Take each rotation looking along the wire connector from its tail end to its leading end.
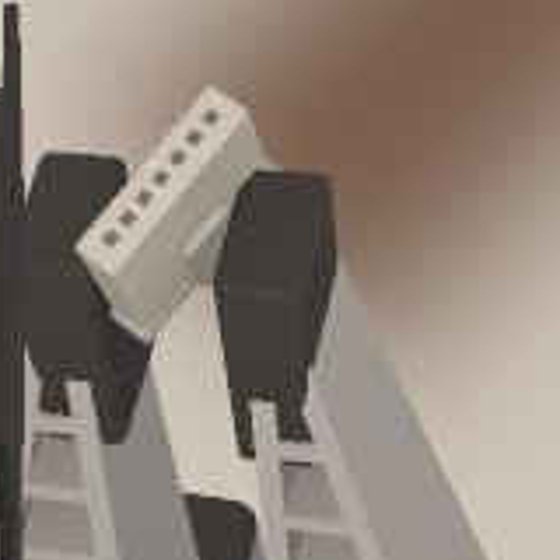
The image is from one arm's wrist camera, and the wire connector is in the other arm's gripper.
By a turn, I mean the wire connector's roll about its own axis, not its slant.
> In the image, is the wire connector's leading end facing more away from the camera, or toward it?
Toward
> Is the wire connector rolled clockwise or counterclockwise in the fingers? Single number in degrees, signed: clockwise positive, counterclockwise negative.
-30
